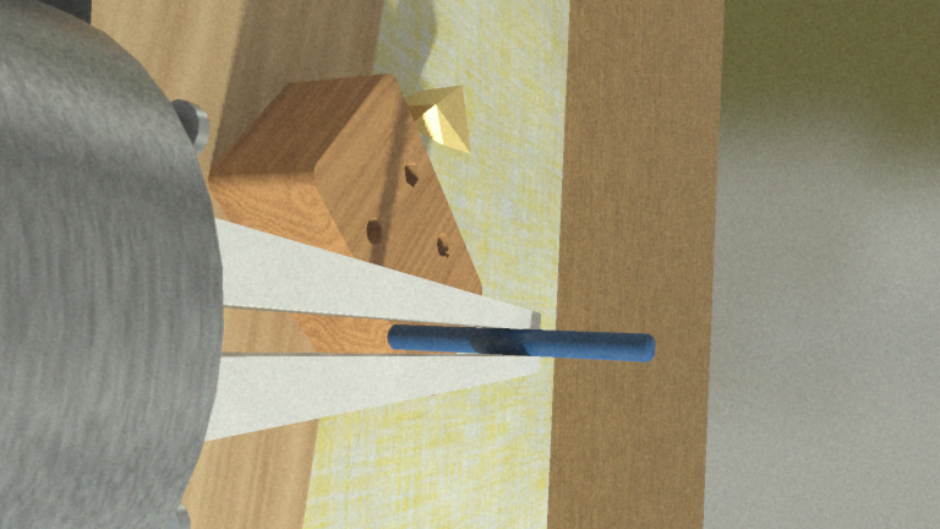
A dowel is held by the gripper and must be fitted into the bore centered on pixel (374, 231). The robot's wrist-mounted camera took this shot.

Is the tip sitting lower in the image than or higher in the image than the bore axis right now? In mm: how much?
26.5 mm lower
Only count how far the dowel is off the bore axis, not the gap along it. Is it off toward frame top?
No
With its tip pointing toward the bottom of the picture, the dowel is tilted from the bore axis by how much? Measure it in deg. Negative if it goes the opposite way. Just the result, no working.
0
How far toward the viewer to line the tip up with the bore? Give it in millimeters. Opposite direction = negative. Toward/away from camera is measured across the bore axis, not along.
-5.0
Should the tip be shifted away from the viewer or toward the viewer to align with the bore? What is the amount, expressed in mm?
5.0 mm away
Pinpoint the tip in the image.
x=391, y=336
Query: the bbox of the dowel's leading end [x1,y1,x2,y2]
[387, 328, 396, 345]
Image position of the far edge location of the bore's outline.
x=381, y=232
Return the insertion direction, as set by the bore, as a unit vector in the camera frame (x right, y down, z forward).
[-0.93, -0.03, 0.35]
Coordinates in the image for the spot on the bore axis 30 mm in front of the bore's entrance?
x=479, y=230
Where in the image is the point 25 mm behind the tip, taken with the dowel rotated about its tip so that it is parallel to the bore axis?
x=481, y=340
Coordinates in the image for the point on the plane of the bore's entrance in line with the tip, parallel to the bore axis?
x=363, y=335
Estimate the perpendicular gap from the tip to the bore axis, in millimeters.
27.0
